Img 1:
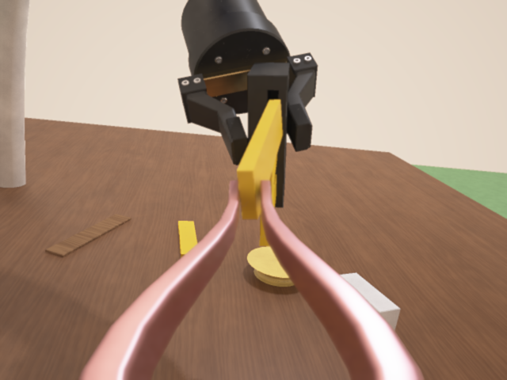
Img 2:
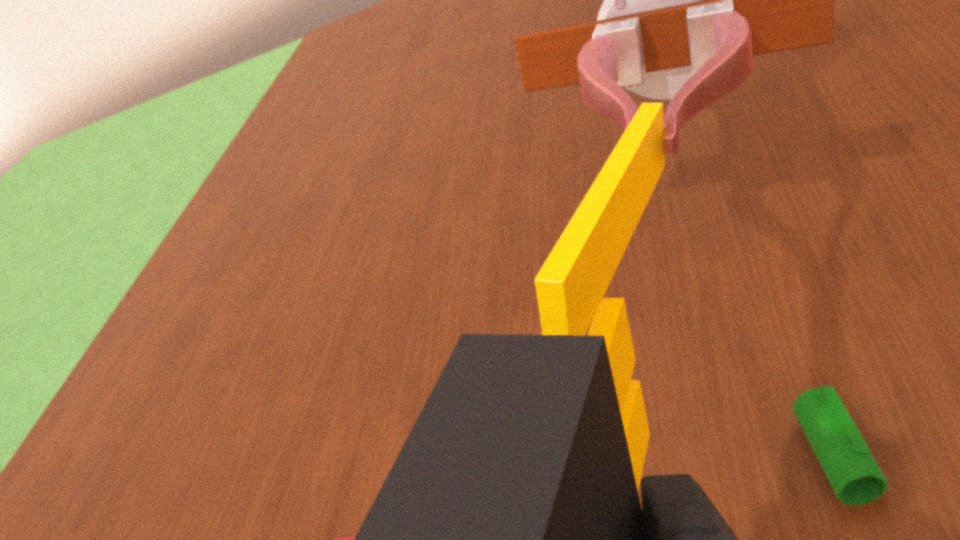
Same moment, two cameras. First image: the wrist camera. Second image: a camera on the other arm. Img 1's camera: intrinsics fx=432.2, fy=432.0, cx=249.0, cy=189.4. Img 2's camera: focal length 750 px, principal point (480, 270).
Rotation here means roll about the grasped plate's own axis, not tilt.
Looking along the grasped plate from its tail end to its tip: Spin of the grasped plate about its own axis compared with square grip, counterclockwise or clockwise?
counterclockwise

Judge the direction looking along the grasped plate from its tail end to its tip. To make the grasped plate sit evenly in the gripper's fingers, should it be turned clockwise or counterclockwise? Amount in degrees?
clockwise, 5°
